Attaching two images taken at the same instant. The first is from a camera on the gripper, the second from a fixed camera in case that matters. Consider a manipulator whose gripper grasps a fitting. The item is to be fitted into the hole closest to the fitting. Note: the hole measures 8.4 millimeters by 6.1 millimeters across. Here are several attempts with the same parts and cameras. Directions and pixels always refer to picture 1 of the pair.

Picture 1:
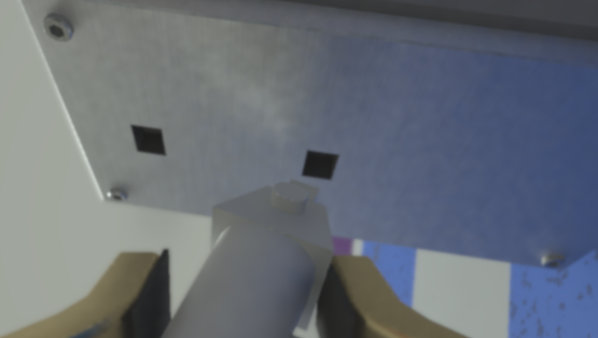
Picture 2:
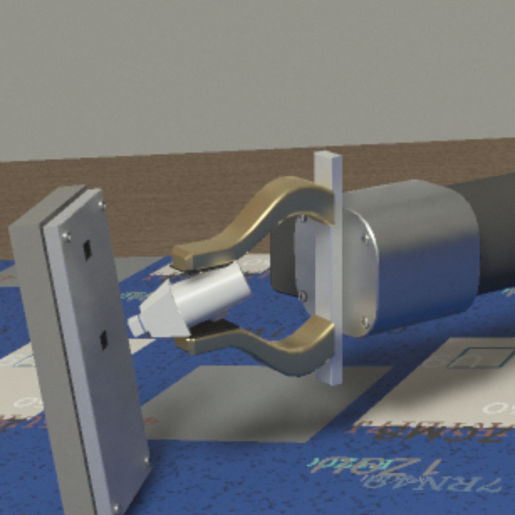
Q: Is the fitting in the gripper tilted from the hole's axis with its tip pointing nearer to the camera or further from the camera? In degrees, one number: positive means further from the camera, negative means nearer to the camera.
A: 16
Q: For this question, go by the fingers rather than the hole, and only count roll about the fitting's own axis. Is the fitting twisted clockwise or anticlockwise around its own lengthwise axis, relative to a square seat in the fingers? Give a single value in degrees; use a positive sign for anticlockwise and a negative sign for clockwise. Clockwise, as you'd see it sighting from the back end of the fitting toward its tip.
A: -5
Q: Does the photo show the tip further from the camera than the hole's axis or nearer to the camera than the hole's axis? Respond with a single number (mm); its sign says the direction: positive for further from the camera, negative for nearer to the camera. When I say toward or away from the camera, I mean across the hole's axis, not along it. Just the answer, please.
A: -3.0
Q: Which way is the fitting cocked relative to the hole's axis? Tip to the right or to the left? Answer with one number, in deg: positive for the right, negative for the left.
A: 14
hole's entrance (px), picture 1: (319, 165)

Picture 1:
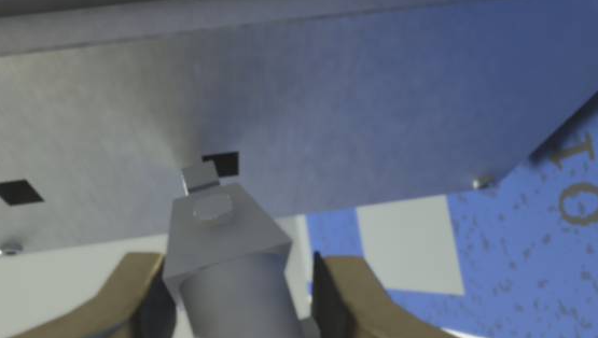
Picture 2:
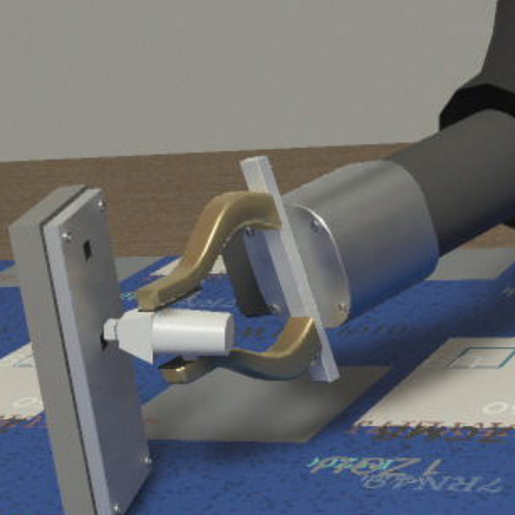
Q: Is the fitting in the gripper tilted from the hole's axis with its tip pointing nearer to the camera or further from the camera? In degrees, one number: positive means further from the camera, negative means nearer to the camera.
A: 0
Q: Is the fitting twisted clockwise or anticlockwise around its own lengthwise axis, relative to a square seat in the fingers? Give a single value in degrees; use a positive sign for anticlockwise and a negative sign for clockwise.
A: 0
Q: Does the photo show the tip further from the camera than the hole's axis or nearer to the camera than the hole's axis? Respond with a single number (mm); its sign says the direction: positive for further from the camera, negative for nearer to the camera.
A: -0.7
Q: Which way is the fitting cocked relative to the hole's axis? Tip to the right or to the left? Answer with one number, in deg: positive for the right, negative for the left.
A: -8
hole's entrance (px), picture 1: (221, 166)

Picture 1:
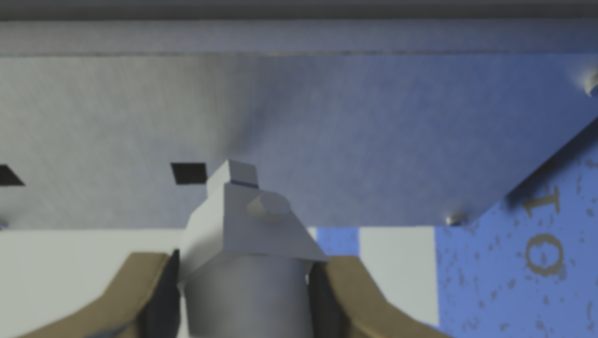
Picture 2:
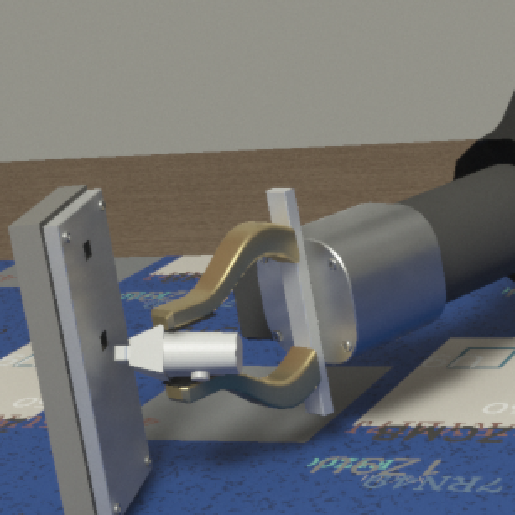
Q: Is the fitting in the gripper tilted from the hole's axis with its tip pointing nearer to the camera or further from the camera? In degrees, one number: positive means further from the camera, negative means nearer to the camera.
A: 3
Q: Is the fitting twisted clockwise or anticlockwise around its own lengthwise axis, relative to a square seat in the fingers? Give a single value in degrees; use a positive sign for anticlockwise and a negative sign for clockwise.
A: -31
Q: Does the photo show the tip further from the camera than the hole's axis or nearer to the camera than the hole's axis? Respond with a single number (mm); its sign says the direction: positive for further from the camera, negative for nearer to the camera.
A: -5.3
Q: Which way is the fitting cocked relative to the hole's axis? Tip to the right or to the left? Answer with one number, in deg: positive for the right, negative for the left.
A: -5
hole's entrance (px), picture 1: (190, 174)

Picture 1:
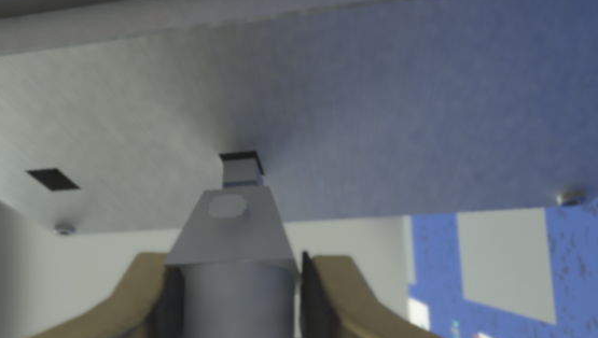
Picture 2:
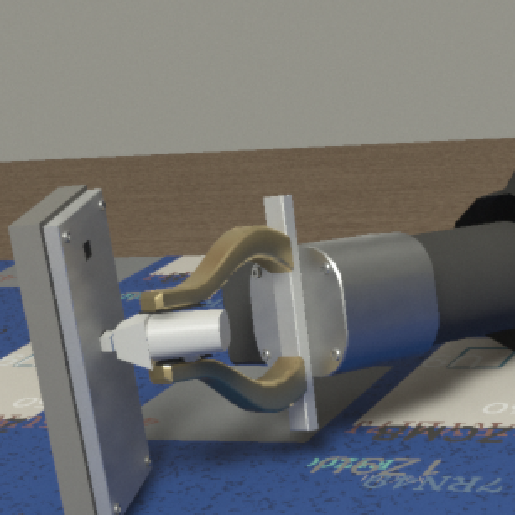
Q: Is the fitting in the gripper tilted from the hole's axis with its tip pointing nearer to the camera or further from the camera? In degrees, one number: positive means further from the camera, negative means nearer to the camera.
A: 0
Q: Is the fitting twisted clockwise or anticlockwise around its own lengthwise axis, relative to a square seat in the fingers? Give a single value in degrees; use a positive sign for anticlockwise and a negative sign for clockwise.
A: 12
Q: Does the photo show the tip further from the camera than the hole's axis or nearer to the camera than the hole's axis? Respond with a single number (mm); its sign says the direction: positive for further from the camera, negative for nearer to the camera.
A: 1.7
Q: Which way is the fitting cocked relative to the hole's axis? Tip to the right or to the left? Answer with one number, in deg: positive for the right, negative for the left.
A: 0
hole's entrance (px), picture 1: (242, 164)
